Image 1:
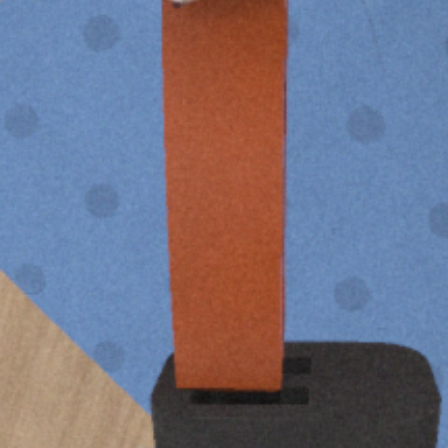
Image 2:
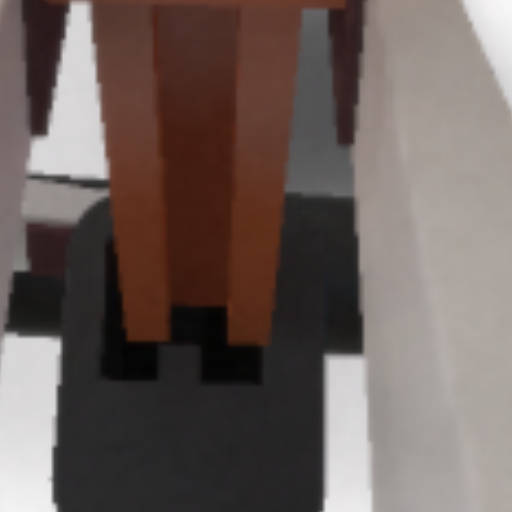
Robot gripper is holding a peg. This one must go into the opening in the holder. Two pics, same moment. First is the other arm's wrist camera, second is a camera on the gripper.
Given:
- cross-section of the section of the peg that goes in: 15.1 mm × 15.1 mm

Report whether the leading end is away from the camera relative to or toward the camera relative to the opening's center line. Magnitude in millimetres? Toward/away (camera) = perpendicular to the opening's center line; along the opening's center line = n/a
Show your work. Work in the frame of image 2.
Image 2: leading end at [200, 281], opening at [182, 308]
Image 1: leading end at [233, 371], opening at [253, 378]
Let g be the gap along the axis, d the offset away from image 2's camera, and s the offset to the right in image 2
s ≈ 2.0 mm
In image 2 it looks 2.9 mm out along the axis: 0.39 g + 0.92 d - 0.01 s = 2.9
In image 1 it looks 1.1 mm out along the axis: 0.91 g + 0.02 d + 0.42 s = 1.1
Solving: g = 0.2 mm, d = 3.1 mm
=> Away, 3.1 mm

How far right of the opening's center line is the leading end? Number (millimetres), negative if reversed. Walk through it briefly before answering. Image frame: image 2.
Leading end at [200, 281], opening at [182, 308]
Gap along the axis ≈ 0.2 mm
Pushed straight in, it lands at [200, 282]
Its miss has a component of 18.1 px right
Scale that way ≈ 9.16 px/mm
Offset = 18.1 / 9.16 = 2.0 mm
=> +2.0
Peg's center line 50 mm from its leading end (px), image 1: [228, 35]
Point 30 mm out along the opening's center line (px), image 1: [248, 180]
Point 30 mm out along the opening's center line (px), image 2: [179, 181]
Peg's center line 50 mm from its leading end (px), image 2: [199, 39]
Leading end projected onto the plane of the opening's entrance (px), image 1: [233, 373]
